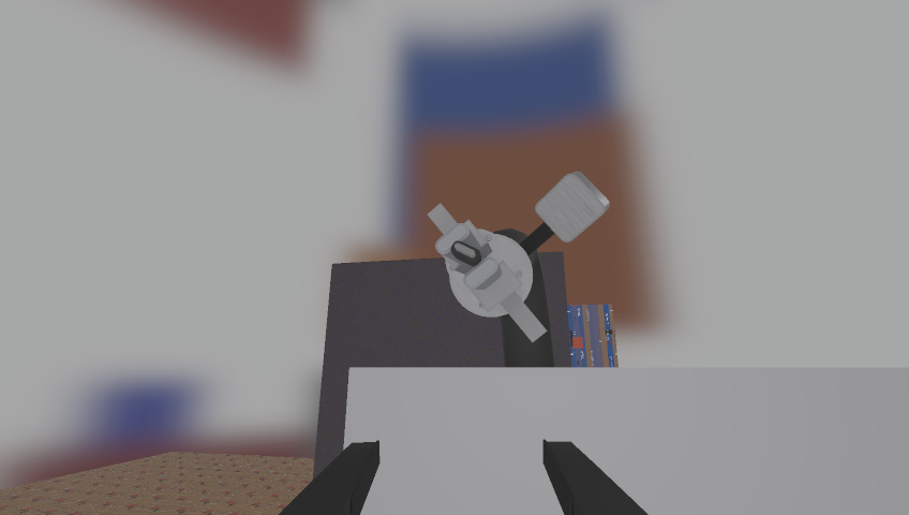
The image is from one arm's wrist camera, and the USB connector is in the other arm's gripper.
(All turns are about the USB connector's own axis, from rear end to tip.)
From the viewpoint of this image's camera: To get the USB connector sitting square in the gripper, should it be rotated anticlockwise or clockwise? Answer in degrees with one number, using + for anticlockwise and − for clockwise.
-25
